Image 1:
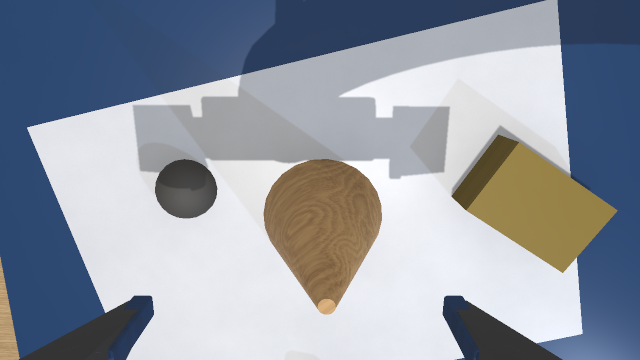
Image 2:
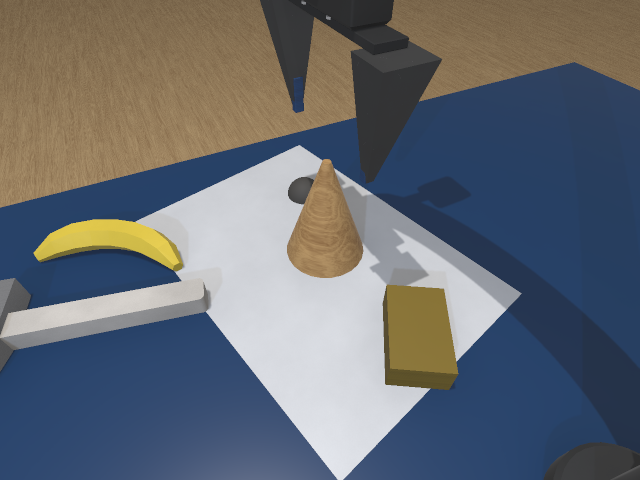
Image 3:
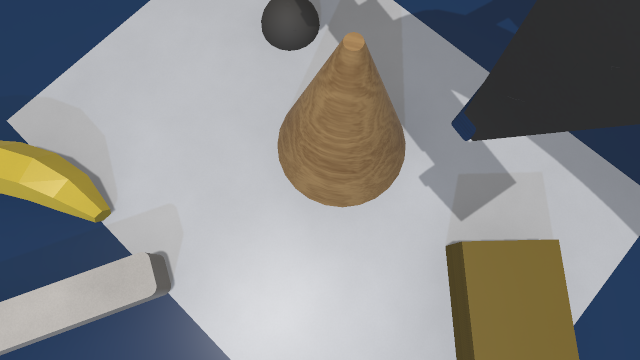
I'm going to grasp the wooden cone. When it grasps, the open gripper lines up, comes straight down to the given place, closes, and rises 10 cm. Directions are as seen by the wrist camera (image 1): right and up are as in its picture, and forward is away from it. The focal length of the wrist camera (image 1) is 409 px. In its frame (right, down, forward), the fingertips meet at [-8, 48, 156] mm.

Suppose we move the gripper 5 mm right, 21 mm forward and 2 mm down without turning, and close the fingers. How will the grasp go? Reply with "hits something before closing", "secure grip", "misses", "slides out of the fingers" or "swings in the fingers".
secure grip

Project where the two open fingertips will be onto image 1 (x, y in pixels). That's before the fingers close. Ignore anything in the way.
[185, 295] and [440, 295]
